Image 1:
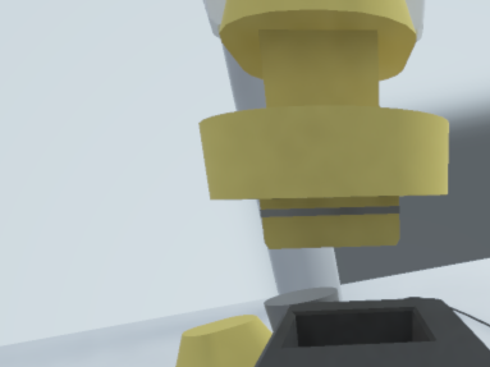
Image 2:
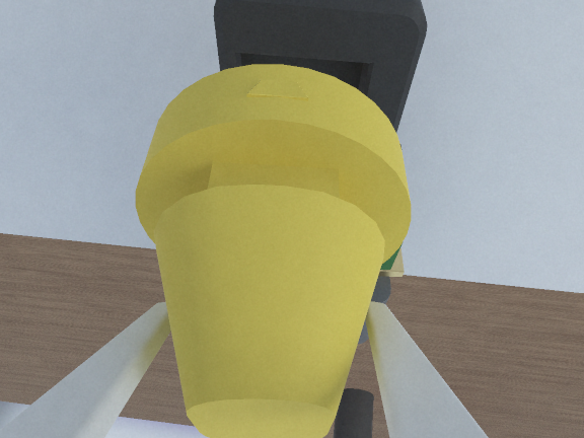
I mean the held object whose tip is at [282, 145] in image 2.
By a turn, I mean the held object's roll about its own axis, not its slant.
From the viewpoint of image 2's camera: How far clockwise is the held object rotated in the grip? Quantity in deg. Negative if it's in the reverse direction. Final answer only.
+4

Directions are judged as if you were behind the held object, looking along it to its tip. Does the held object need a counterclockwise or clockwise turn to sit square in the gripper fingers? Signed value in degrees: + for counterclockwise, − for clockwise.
+4

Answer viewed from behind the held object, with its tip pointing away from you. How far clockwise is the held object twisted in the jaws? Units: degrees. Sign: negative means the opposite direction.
+4
